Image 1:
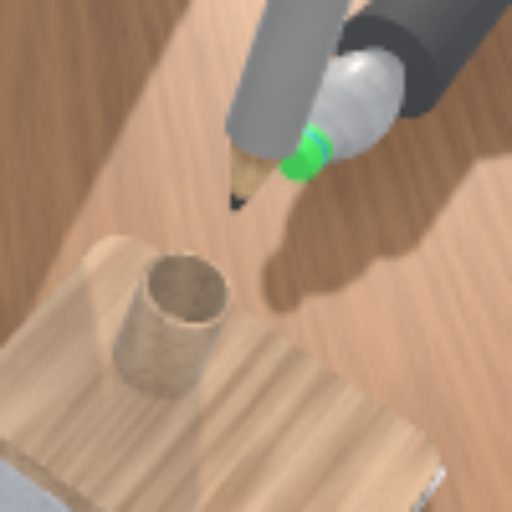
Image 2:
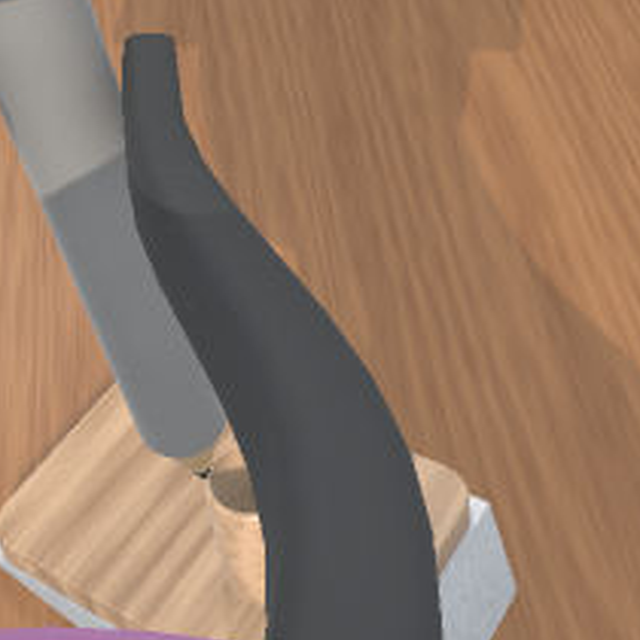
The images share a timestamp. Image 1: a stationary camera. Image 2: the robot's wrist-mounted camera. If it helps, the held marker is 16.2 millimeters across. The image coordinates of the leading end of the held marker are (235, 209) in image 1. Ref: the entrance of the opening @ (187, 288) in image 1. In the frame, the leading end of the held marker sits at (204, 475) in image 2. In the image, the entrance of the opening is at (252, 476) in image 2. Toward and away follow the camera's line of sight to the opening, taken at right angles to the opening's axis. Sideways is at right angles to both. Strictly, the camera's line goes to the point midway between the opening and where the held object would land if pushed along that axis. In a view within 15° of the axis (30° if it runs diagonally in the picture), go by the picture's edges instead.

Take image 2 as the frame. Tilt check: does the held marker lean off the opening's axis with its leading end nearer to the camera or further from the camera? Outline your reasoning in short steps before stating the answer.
If it were straight, the held marker would be seen about 42° from end-on
It's seen about 31° from end-on
Its tail end leans 42 - 31 = 11° nearer to the camera, so its leading end points further from the camera
Answer: Further

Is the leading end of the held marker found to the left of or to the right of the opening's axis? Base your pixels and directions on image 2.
Left

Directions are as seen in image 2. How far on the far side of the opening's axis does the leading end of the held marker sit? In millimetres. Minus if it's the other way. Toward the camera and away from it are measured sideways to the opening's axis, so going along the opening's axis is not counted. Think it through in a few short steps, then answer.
Image 2: leading end at (204, 475), opening at (252, 476)
Image 1: leading end at (235, 209), opening at (187, 288)
Let g be the gap along the axis, d the offset away from image 2's camera, and s the offset to the right in image 2
s ≈ -9.0 mm
In image 2 it looks 1.9 mm out along the axis: 0.66 g + 0.75 d + 0.02 s = 1.9
In image 1 it looks 19.1 mm out along the axis: 0.64 g - 0.66 d - 0.39 s = 19.1
Solving: g = 14.3 mm, d = -9.8 mm
Answer: -9.8

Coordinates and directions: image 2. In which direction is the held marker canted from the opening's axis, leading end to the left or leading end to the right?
Right

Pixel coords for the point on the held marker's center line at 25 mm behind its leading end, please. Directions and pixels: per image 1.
(267, 117)

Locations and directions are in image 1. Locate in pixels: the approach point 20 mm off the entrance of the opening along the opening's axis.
(211, 231)

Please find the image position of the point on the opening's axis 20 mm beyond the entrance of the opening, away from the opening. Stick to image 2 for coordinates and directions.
(236, 404)

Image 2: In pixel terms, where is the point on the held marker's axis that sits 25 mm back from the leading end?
(176, 402)

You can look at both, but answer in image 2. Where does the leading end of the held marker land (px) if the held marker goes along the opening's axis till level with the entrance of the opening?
(217, 526)

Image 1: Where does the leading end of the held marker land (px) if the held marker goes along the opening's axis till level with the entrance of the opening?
(218, 250)
